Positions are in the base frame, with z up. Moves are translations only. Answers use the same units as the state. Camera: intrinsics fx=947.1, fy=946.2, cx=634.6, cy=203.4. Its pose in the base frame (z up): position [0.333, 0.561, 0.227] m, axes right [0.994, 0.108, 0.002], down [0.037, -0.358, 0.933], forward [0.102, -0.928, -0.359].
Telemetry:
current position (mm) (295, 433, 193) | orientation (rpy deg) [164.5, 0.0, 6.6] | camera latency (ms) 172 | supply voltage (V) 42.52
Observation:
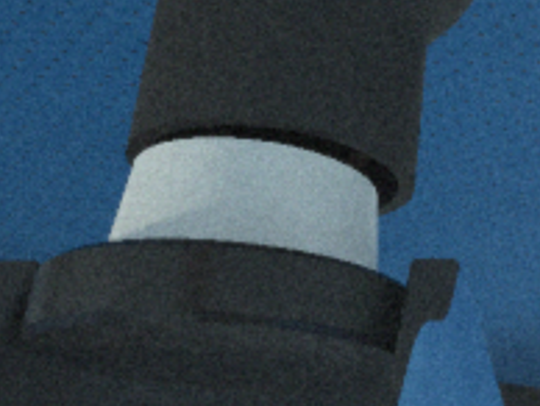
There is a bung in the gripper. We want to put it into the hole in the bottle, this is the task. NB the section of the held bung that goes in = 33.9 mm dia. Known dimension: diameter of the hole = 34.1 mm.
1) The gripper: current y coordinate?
433

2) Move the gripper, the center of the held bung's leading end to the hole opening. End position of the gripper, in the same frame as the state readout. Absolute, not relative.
(296, 430, 191)
